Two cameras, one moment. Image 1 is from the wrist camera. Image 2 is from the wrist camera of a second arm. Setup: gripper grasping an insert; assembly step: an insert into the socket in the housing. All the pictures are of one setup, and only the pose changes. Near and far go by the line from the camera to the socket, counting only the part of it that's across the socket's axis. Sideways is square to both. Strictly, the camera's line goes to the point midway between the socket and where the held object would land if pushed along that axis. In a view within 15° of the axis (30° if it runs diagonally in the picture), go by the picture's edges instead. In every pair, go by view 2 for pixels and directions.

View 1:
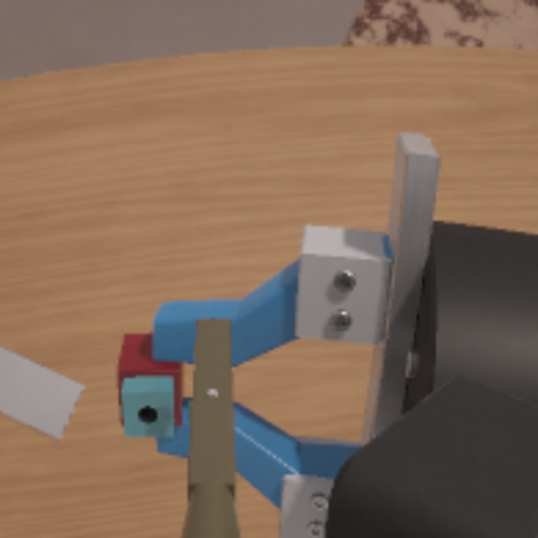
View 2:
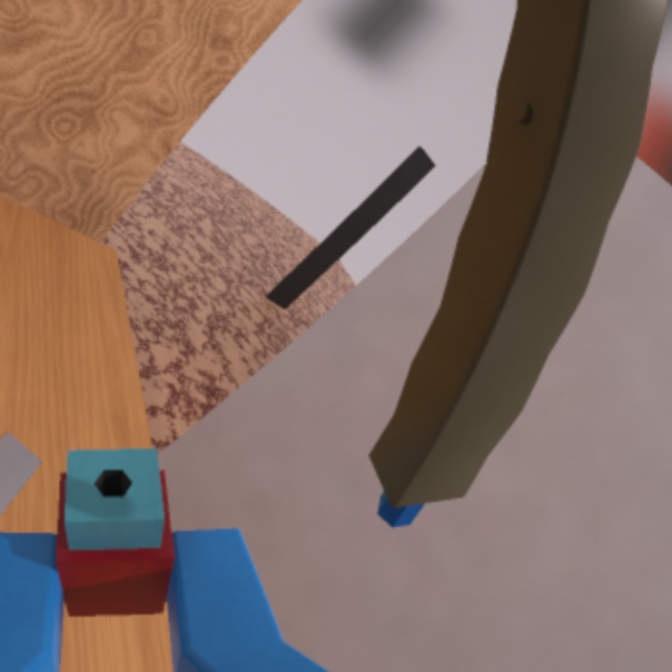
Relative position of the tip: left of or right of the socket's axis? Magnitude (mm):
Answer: Right, 27.9 mm

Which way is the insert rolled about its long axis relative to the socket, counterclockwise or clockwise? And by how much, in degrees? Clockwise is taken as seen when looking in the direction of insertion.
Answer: 0°

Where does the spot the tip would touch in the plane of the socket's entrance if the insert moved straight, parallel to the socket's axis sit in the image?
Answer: (351, 569)

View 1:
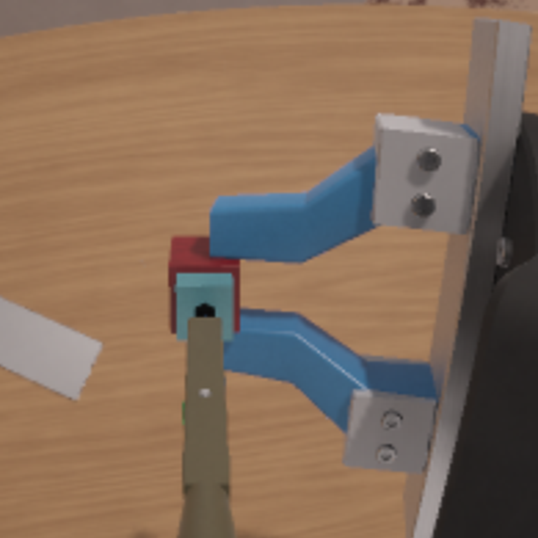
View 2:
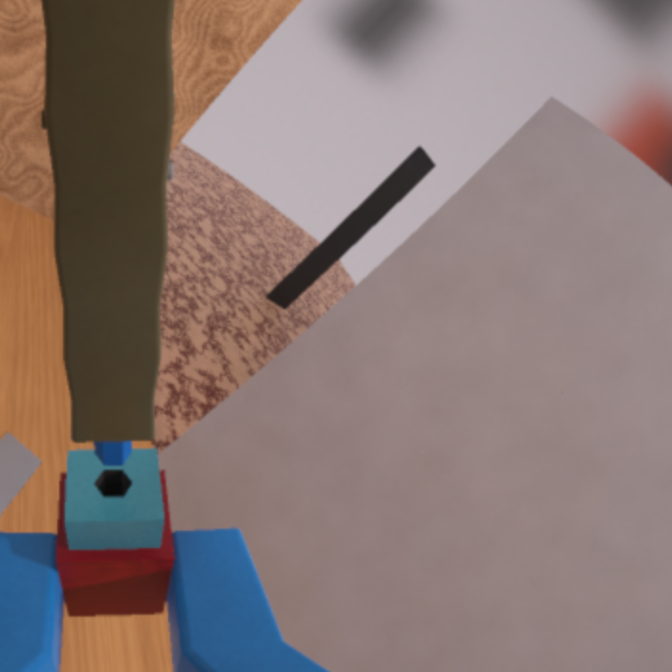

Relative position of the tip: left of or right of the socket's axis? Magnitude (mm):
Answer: 0.0 mm

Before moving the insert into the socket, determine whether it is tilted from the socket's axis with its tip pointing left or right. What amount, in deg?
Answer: 0°

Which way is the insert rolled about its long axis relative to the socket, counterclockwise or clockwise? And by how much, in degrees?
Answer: 0°

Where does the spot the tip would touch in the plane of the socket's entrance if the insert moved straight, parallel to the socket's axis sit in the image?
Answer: (113, 483)
